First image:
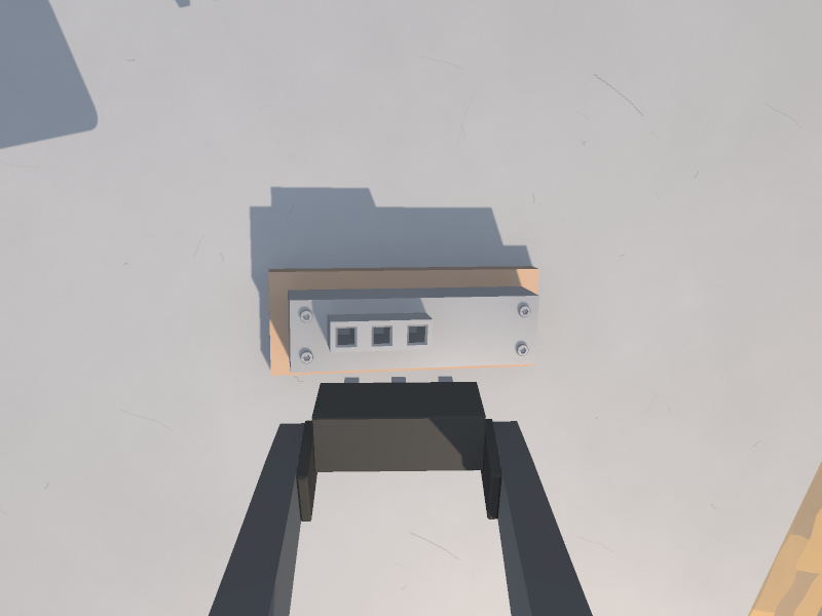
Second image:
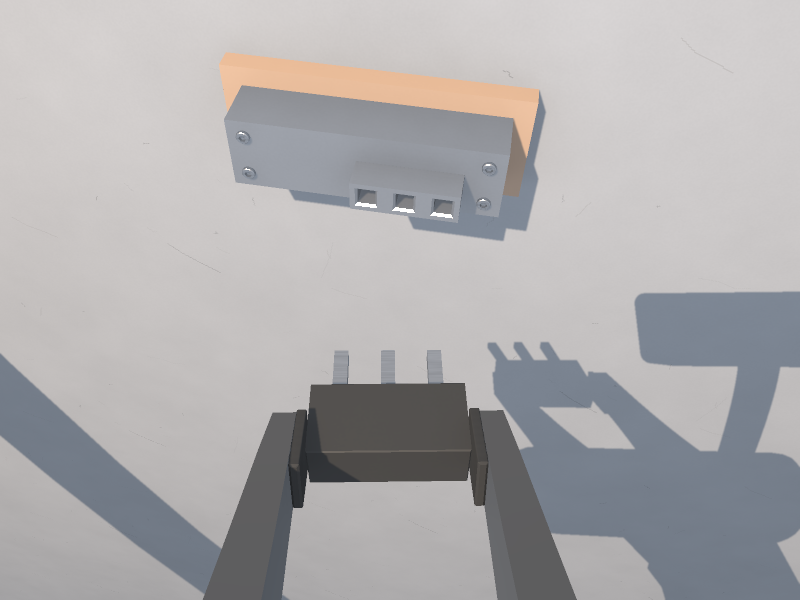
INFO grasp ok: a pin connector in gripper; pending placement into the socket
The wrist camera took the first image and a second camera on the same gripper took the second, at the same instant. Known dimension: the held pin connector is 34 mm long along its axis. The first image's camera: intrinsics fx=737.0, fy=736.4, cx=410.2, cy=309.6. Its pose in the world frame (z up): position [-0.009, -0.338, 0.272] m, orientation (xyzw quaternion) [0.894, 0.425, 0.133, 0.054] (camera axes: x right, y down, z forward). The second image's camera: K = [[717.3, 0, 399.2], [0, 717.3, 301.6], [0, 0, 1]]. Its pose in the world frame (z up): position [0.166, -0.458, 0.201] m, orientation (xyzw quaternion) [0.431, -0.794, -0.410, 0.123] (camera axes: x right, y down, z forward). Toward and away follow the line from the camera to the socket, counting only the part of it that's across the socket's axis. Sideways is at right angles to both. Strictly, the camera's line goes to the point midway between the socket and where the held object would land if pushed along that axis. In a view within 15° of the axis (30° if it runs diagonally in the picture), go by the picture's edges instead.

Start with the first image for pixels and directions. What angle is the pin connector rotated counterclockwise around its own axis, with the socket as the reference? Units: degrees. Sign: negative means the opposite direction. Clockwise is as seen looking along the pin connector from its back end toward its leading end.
2

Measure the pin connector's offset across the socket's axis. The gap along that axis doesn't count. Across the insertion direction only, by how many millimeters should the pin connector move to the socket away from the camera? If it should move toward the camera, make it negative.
+3.7 mm

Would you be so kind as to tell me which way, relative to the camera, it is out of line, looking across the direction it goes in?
Toward the camera

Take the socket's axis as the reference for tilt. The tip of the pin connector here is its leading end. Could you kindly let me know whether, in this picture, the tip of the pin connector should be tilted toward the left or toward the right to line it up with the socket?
The tip should be tilted toward the left.

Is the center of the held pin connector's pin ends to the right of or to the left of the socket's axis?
Left

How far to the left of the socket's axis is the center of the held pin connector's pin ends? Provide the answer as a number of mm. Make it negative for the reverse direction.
3.0
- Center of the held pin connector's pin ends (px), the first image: (398, 383)
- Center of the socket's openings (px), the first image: (382, 336)
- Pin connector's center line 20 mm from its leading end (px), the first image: (398, 417)
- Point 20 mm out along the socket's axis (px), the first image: (392, 351)
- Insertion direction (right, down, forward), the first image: [-0.19, -0.21, 0.96]
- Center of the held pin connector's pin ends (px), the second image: (387, 354)
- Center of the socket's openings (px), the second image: (404, 203)
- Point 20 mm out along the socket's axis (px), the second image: (393, 249)
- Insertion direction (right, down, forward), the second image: [0.16, -0.76, 0.63]
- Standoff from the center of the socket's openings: 56.2 mm
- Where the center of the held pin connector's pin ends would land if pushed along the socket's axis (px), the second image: (418, 209)
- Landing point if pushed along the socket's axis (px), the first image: (368, 331)
